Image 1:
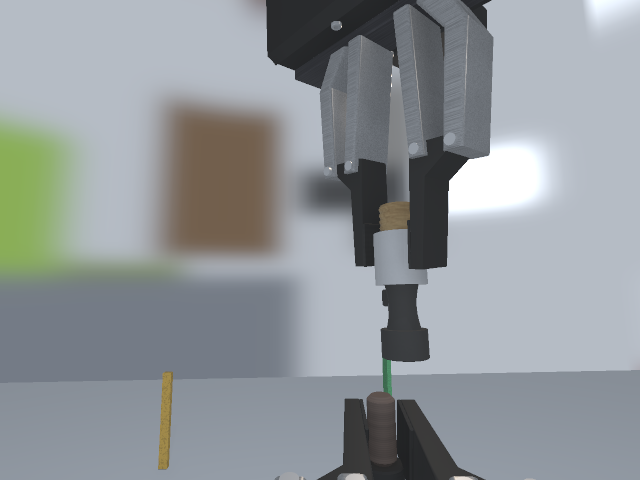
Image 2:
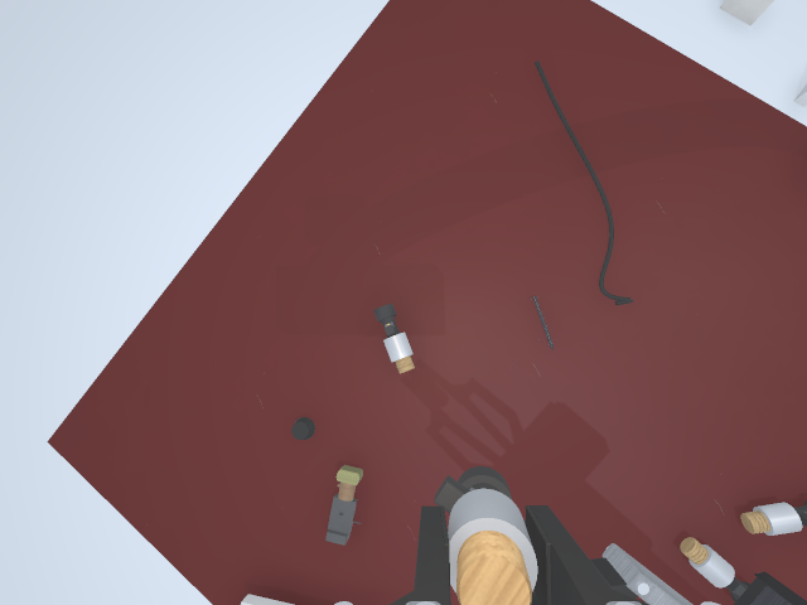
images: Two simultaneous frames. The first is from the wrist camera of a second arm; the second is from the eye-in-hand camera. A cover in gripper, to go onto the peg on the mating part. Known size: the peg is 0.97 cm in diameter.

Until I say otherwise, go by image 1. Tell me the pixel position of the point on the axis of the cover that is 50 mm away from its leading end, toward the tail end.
(398, 243)
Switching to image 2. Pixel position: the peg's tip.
(512, 571)
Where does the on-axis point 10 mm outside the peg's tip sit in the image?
(516, 585)
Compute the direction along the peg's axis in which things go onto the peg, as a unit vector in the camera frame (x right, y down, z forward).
[0.12, 0.10, 0.99]
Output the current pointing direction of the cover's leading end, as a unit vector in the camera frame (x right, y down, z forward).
[0.14, 0.11, 0.98]
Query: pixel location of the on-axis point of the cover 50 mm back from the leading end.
(489, 556)
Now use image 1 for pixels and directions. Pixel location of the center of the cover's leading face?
(405, 357)
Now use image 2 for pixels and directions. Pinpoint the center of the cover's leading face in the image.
(482, 493)
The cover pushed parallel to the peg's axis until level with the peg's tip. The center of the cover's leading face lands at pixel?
(481, 487)
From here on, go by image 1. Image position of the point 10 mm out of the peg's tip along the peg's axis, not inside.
(379, 364)
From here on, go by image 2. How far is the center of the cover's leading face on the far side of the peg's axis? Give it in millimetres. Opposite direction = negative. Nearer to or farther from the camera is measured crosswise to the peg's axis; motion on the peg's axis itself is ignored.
-32
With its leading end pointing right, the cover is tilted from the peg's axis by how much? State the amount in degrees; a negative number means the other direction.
+1
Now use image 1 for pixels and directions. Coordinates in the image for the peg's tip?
(380, 394)
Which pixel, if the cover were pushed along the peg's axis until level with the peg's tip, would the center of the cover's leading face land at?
(406, 374)
